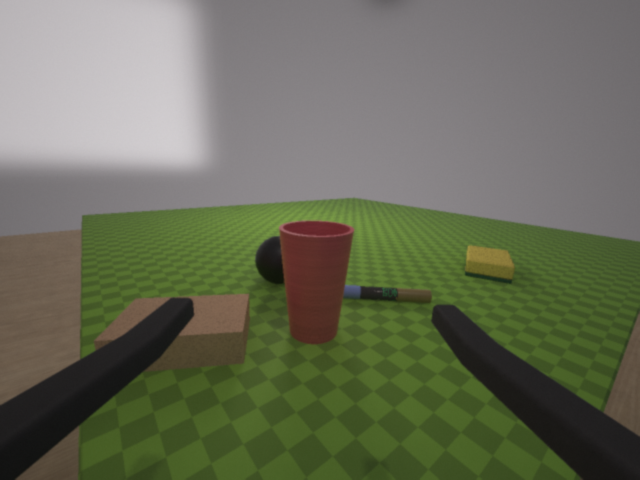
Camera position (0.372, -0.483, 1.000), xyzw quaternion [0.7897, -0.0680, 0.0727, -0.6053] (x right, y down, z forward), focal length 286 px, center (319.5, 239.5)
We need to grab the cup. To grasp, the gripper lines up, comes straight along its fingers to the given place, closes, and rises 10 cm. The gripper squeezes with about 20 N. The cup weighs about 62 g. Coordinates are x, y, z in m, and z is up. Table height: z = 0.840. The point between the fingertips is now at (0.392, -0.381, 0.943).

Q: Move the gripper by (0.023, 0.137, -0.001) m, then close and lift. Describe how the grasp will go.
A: It's held firmly, and lifts cleanly.
